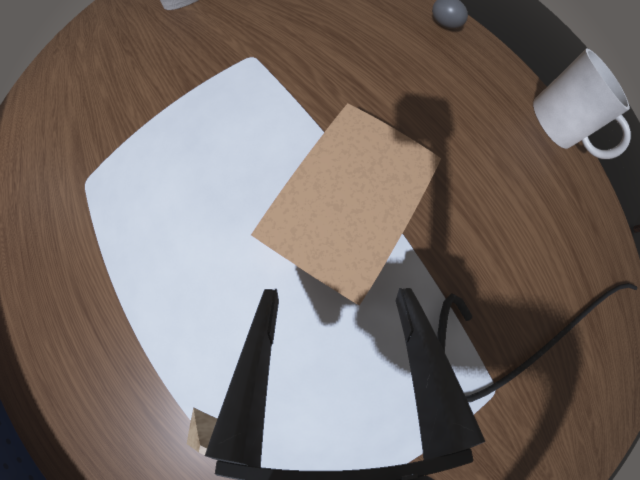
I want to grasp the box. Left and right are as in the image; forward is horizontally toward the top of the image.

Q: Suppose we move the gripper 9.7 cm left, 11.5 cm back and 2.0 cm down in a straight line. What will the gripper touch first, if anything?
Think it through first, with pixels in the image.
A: Path of the gripper's tip: (338, 295) to (200, 440)
Height above the table: 3.2 cm to 1.2 cm
Nothing is in the way.
Answer: Nothing
